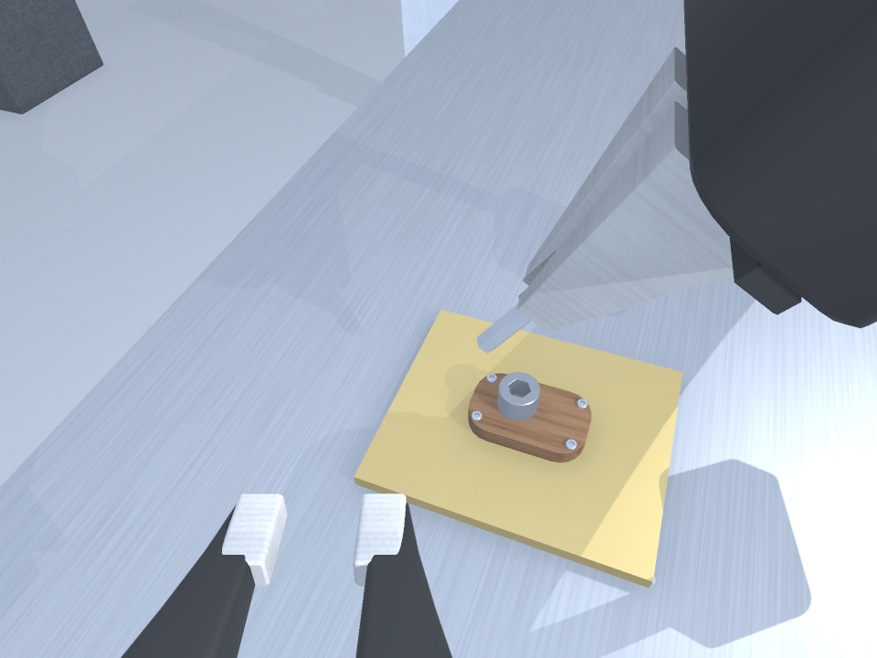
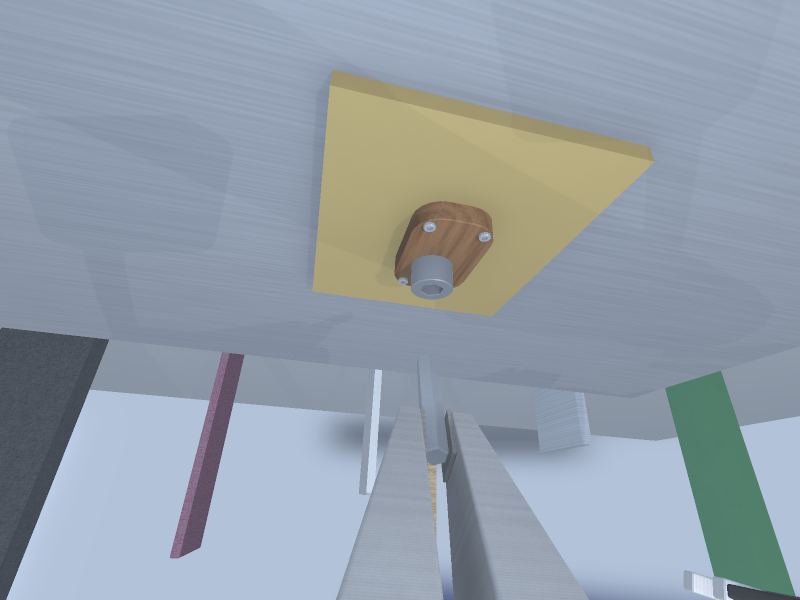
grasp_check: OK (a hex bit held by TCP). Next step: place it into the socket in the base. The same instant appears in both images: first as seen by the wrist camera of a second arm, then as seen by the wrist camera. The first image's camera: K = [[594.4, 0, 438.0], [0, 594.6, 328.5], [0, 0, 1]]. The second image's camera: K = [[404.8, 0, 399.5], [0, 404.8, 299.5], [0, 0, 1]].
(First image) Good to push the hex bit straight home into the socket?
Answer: No. Swing the hex bit's rear end 34° left and 2° away from the camera, pivoting on its tip. Roll it 5° clockwise, as seen from its rear end. Shift the hex bit 16 mm right and 1 mm toward the camera. Then guide it straight in.
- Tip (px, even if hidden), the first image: (484, 344)
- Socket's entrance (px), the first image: (519, 388)
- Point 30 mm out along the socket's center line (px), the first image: (525, 343)
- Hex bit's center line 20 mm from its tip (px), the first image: (514, 320)
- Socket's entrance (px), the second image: (431, 290)
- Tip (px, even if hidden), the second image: (426, 361)
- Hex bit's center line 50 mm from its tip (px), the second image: (435, 456)
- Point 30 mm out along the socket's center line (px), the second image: (431, 357)
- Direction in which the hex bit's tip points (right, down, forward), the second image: [0.00, -0.49, 0.87]
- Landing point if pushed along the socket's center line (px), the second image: (427, 306)
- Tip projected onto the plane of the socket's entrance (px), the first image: (482, 382)
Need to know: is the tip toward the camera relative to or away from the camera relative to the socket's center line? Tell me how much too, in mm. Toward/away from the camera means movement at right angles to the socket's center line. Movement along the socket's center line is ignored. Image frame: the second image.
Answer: Away, 16 mm
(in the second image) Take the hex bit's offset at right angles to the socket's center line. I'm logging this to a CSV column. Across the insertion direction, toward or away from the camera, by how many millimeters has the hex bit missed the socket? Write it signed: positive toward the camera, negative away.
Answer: -16
